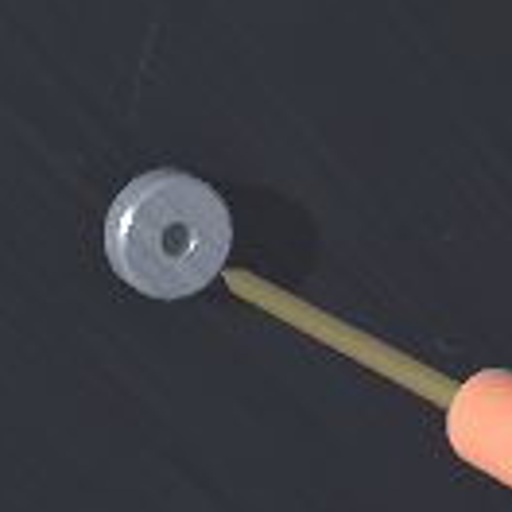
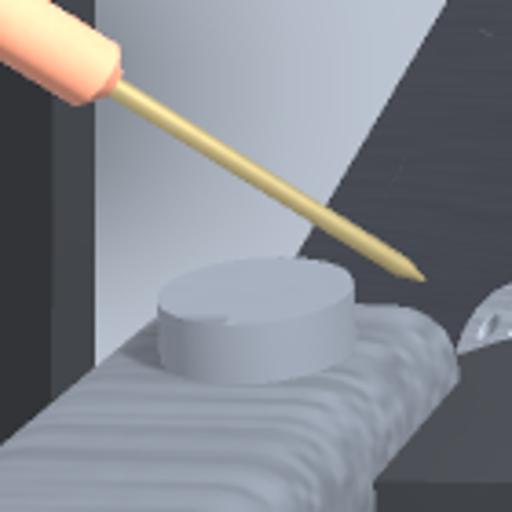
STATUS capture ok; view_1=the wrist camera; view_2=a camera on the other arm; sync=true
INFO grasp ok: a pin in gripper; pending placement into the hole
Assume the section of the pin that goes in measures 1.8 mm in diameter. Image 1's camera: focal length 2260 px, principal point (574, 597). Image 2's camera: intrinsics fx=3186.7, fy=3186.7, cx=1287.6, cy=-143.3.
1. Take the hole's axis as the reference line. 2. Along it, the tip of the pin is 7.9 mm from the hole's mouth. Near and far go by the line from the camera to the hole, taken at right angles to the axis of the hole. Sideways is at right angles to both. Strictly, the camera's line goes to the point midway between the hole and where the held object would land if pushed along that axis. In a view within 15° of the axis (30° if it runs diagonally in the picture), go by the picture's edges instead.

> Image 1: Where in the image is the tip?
(222, 272)
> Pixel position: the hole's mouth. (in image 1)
(178, 240)
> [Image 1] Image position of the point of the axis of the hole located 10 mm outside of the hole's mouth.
(242, 278)
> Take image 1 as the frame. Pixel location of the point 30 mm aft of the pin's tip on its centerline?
(437, 387)
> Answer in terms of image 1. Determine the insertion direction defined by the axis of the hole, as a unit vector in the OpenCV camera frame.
[-0.58, -0.38, 0.72]
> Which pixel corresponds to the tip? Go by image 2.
(424, 280)
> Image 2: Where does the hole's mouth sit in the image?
(488, 326)
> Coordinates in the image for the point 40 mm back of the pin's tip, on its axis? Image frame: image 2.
(57, 51)
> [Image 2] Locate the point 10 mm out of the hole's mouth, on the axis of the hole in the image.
(403, 273)
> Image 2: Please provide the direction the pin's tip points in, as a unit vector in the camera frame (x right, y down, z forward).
[0.61, 0.55, 0.57]
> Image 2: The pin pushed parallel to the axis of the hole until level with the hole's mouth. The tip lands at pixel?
(491, 322)
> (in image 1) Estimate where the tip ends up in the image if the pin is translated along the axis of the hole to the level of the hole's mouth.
(173, 242)
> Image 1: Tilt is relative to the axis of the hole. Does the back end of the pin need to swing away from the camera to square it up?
Yes
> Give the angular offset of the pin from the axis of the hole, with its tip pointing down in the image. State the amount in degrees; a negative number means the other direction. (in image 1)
1
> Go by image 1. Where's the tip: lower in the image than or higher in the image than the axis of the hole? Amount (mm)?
lower, 0.3 mm
